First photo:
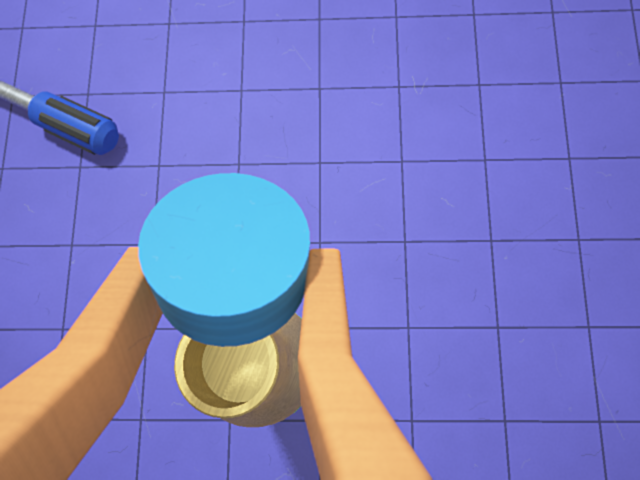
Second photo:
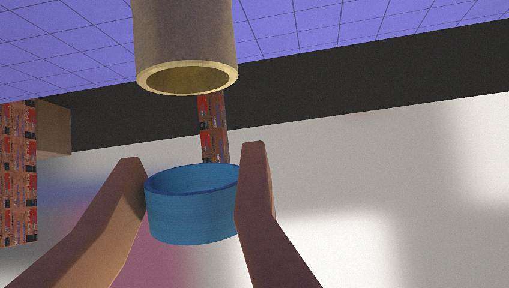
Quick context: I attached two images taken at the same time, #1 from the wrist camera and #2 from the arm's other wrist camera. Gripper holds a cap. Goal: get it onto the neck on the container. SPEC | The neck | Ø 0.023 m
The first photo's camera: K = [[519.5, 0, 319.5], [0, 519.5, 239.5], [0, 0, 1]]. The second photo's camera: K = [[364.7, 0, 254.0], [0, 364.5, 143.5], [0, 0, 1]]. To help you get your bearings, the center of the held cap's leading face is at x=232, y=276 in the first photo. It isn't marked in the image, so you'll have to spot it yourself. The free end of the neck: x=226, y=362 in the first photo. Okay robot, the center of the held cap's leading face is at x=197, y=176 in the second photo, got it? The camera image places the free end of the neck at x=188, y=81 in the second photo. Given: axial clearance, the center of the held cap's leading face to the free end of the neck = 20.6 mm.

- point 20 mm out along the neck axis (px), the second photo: x=195, y=167
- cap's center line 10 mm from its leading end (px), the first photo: x=227, y=247
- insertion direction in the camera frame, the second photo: [-0.11, -0.98, 0.15]
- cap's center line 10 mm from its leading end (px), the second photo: x=200, y=211
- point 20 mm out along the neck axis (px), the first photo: x=201, y=363
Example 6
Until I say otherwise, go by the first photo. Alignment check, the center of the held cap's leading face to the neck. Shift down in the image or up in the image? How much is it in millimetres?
down, 15.7 mm
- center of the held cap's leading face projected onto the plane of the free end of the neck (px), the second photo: x=190, y=101
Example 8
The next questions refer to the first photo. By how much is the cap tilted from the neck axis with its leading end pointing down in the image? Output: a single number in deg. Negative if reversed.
20
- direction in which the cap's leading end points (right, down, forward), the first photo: [-0.05, 0.54, 0.84]
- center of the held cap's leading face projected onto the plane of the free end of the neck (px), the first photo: x=251, y=290
